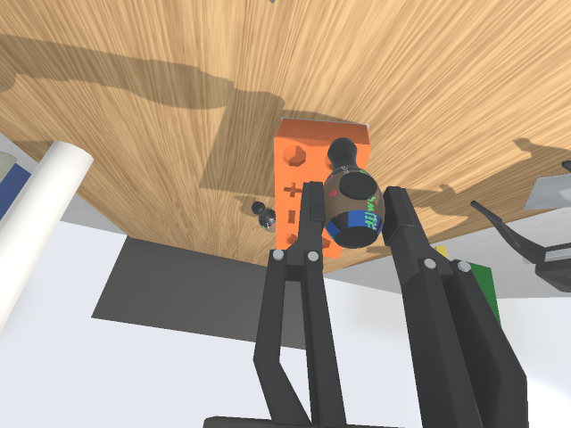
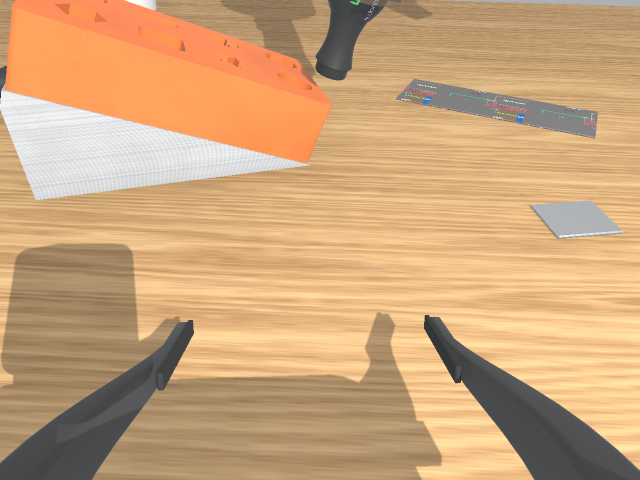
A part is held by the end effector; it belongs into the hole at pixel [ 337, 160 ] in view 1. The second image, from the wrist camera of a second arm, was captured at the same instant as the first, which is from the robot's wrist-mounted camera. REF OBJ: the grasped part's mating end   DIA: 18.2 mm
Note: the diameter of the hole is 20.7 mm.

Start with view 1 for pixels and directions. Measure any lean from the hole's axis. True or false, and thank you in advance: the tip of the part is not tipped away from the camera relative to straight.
True
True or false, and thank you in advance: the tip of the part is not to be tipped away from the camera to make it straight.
False
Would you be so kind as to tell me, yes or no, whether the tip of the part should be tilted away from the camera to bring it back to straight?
Yes
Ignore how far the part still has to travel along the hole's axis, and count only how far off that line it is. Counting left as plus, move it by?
3.1 mm
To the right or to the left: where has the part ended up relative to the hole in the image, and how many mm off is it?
To the right, 3.1 mm
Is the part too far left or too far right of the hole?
right
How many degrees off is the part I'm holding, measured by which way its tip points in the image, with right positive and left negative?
-6°
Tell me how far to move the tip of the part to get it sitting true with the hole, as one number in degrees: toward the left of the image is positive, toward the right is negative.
-6°
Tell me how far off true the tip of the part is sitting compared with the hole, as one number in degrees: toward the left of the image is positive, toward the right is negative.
6°
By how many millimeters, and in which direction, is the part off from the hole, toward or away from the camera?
17.3 mm toward the camera
